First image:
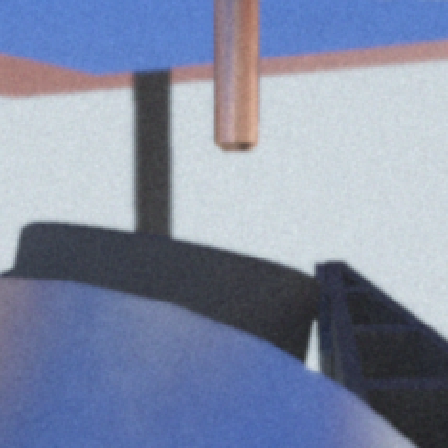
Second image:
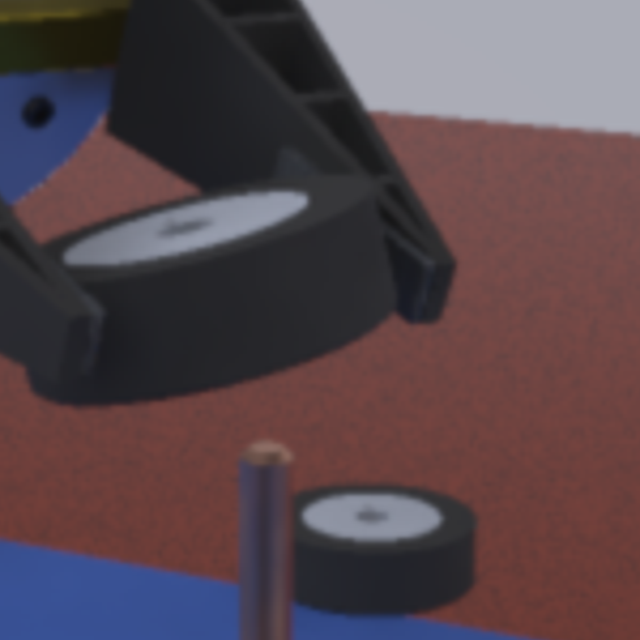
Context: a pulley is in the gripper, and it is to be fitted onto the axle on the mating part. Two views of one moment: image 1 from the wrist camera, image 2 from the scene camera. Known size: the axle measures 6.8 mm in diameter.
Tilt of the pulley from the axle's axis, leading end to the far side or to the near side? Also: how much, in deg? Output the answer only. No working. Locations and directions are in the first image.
Far side, 9°
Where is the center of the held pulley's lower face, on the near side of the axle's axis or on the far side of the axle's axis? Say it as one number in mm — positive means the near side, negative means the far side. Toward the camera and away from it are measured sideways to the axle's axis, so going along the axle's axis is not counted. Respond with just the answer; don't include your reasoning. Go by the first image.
-3
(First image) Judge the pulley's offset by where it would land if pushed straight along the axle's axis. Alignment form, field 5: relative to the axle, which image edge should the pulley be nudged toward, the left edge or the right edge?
Right edge
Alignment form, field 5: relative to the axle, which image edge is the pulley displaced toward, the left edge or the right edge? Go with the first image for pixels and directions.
Left edge
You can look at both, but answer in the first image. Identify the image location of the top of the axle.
(236, 152)
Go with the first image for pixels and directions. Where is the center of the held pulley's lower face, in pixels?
(173, 254)
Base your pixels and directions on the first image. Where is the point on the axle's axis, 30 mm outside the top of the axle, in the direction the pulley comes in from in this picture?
(235, 352)
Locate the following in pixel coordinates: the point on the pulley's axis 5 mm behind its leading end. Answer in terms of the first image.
(167, 286)
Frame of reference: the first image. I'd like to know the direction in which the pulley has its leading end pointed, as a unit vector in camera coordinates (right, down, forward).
[0.18, -0.98, 0.04]
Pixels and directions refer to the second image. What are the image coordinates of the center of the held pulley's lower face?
(214, 346)
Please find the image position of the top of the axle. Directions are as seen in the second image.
(266, 447)
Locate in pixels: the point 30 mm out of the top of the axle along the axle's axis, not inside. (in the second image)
(267, 214)
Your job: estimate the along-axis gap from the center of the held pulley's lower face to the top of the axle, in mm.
15 mm
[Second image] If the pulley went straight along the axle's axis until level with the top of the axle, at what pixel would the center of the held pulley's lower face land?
(214, 465)
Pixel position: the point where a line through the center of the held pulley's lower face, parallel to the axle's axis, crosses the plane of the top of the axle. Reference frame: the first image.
(173, 153)
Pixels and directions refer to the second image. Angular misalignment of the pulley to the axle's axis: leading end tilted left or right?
Right
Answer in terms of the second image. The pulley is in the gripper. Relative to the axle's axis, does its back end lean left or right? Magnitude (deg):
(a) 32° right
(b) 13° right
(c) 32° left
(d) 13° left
d
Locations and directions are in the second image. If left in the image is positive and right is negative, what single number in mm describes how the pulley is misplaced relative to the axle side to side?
+7 mm
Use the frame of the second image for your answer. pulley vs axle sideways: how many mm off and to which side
7 mm, left
